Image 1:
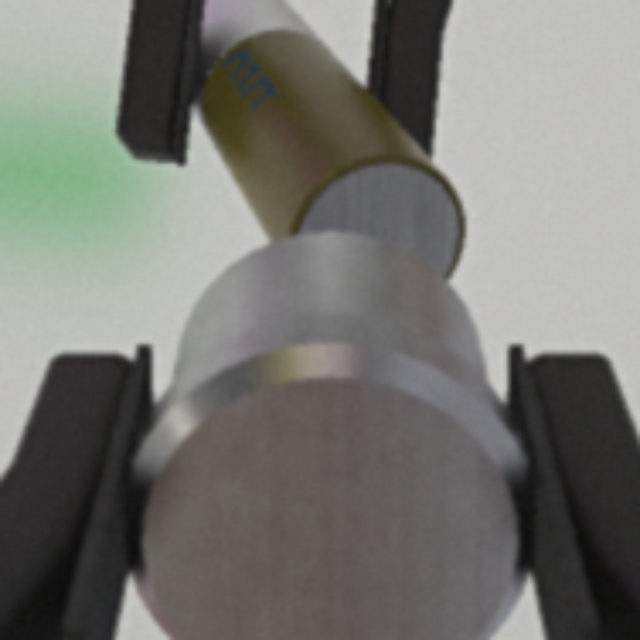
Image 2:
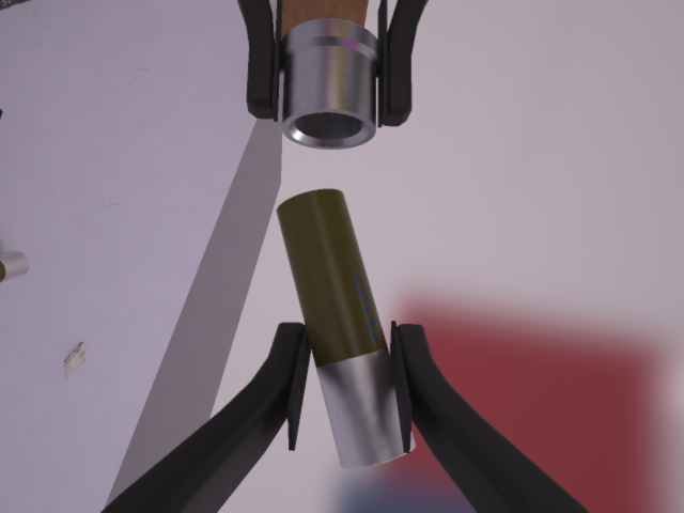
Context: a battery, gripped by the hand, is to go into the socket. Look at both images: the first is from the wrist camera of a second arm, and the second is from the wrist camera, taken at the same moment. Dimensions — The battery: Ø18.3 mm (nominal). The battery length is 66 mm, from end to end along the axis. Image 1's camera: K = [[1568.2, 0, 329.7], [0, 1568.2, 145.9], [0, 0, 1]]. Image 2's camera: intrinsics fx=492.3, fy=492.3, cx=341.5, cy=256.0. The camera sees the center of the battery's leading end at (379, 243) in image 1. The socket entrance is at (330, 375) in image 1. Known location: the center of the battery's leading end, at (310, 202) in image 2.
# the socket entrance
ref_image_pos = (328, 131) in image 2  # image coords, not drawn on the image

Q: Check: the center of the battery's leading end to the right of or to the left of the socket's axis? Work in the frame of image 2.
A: left

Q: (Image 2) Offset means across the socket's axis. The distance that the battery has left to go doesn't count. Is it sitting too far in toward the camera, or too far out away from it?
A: Too far in toward the camera

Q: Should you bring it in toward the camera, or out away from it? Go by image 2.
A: Out away from it

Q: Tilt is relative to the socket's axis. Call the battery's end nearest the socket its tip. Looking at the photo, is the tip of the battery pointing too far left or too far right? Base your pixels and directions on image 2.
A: It's pointing too far left.

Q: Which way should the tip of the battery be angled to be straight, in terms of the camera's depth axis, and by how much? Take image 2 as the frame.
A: Toward the camera, 3°

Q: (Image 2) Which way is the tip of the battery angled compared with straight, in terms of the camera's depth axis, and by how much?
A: Away from the camera, 3°
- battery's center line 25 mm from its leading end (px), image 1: (311, 150)
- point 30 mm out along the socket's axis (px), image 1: (330, 242)
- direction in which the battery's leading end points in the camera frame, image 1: [0.27, 0.36, -0.89]
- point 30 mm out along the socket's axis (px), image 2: (326, 236)
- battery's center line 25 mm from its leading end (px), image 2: (334, 293)
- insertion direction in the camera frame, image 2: [0.02, -0.98, 0.18]
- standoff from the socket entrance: 21.7 mm
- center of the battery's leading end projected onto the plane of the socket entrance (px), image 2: (312, 125)
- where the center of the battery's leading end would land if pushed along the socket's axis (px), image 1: (386, 341)
